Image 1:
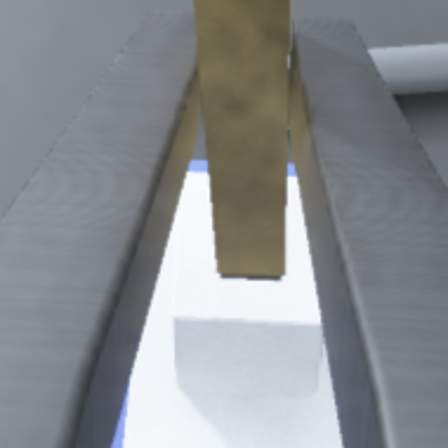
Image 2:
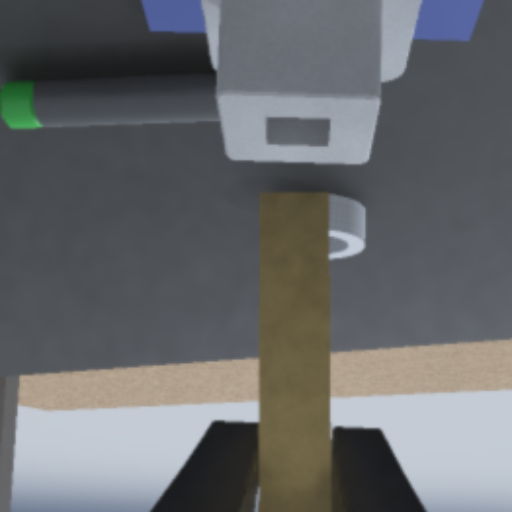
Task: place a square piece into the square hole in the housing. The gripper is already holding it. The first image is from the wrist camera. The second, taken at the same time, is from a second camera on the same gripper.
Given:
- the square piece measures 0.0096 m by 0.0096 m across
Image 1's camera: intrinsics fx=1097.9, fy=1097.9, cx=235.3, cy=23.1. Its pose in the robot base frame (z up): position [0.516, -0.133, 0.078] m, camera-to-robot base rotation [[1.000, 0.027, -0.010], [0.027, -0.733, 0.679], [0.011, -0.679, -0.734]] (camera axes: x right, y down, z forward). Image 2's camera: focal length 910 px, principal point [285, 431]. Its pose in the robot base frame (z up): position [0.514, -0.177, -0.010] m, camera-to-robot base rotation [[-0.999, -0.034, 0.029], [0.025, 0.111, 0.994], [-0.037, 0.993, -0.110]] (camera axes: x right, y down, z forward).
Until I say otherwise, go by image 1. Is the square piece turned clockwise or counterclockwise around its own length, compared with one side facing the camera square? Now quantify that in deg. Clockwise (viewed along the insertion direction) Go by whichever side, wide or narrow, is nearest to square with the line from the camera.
4° clockwise
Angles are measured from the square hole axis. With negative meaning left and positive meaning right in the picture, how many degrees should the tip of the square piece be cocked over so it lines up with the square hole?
-2°
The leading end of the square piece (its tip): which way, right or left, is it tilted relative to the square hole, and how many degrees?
Right, 2°
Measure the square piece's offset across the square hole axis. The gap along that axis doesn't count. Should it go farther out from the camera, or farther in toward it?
Farther out from the camera, 7.4 mm.
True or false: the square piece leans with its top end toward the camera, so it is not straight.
True
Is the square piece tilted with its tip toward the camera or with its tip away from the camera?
It's tilted 2° with its tip away from the camera.
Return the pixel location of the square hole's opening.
[252, 251]
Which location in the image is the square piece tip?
[252, 243]
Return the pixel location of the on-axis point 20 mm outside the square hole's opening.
[255, 177]
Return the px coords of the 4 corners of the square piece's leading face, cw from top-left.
[220, 213], [286, 215], [285, 275], [216, 273]
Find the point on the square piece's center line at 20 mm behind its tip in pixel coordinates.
[249, 165]
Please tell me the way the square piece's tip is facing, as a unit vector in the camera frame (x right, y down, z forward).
[0.03, 0.65, 0.76]
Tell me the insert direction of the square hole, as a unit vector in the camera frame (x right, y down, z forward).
[-0.01, 0.68, 0.73]
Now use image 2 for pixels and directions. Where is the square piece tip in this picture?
[294, 205]
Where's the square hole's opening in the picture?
[297, 132]
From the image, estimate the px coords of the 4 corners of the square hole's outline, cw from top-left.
[264, 116], [330, 118], [328, 146], [266, 144]
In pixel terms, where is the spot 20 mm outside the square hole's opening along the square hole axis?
[292, 258]
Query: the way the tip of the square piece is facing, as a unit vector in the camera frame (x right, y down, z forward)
[0.00, -0.99, 0.15]
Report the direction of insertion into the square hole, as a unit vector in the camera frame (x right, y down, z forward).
[0.04, -0.99, 0.11]
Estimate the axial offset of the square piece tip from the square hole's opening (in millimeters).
14.5
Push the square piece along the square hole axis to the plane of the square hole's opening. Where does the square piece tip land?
[298, 109]
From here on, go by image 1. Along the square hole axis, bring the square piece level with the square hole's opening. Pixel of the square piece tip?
[250, 295]
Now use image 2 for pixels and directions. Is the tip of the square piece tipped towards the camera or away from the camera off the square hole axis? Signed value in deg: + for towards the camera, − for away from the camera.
-2
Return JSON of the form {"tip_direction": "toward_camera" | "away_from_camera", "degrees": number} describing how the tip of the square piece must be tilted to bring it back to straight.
{"tip_direction": "toward_camera", "degrees": 2}
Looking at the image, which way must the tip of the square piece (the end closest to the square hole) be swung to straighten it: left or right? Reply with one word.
right
